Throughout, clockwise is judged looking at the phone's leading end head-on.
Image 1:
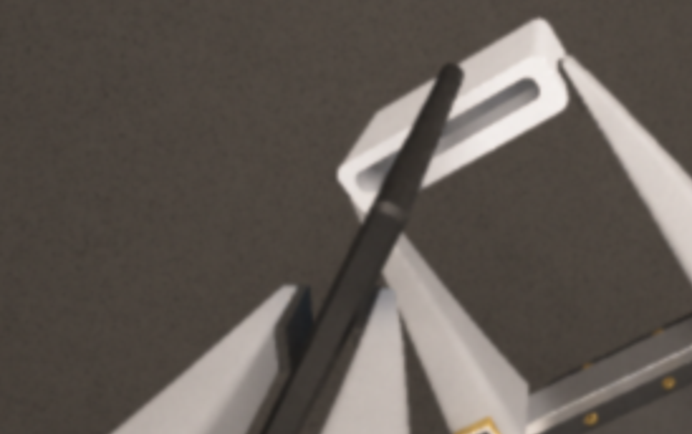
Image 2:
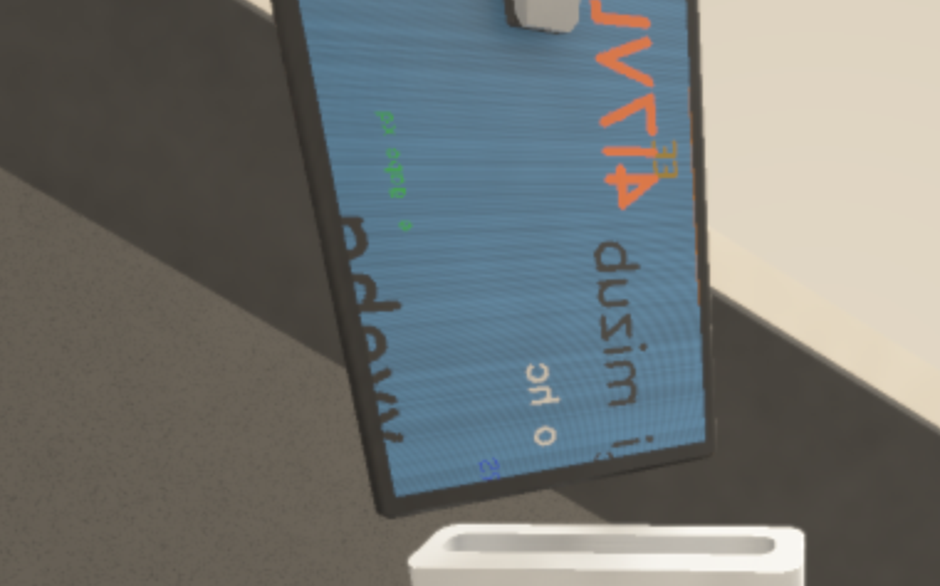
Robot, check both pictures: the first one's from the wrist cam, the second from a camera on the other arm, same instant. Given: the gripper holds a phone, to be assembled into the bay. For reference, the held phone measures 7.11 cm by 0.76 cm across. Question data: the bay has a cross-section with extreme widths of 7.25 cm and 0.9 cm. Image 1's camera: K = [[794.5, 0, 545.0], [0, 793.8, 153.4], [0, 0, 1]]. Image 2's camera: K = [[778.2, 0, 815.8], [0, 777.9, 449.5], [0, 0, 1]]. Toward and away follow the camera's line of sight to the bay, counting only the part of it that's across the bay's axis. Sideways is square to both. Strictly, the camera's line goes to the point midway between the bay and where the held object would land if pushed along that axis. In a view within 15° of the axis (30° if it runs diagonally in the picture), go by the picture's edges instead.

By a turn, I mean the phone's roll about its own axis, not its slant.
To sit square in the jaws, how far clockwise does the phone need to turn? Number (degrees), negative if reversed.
+26
